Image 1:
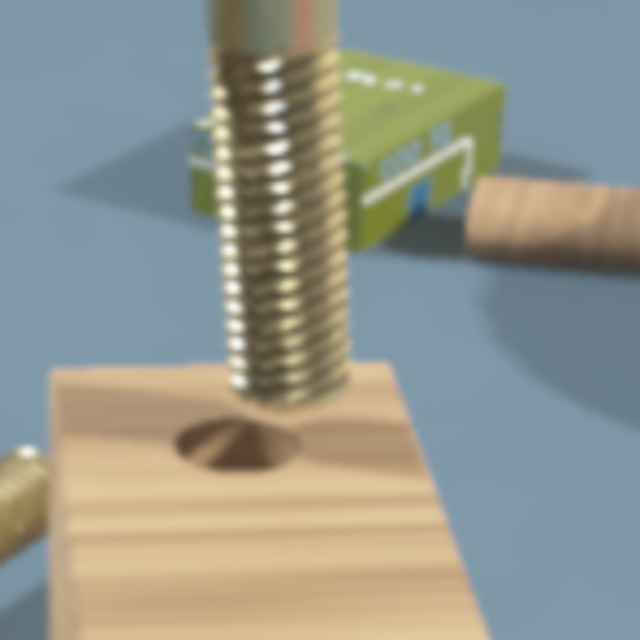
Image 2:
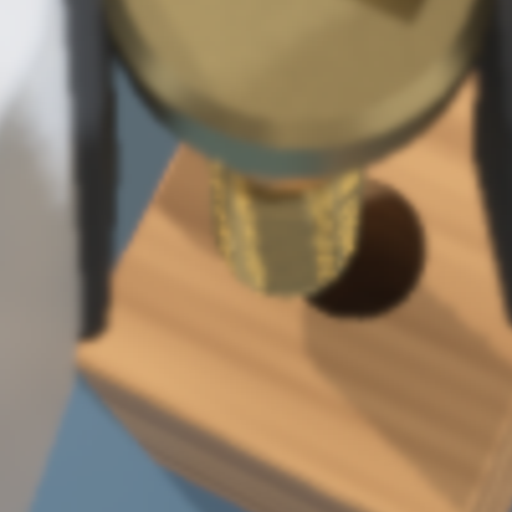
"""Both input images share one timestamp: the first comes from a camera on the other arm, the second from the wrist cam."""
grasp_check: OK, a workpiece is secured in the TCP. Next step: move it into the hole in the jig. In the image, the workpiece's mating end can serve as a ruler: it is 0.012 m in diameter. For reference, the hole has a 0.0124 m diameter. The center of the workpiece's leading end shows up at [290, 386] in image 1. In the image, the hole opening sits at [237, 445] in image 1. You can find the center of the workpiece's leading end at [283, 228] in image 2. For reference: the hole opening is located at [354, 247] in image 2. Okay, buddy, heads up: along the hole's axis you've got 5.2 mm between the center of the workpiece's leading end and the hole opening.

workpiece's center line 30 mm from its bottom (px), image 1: [275, 88]
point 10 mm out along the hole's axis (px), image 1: [240, 350]
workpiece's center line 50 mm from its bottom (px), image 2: [292, 41]
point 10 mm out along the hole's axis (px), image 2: [347, 217]
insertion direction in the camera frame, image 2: [0.14, 0.46, 0.88]
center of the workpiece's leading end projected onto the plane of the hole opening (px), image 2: [288, 243]
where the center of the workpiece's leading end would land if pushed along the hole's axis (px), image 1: [288, 434]

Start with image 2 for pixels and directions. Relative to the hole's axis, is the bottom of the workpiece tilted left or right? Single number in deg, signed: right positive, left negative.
-6

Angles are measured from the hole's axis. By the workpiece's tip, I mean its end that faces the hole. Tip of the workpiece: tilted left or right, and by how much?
Left by 6°

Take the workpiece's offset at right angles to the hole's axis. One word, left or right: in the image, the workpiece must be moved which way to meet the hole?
right

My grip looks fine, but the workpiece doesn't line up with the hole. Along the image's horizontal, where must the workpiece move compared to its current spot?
To the right of it.

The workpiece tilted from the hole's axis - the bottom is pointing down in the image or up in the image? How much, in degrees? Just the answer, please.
up, 1°

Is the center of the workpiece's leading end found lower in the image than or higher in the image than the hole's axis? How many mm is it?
higher, 0.5 mm

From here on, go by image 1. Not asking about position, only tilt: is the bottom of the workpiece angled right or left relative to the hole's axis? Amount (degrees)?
right, 5°

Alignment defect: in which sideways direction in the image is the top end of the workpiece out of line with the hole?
Left
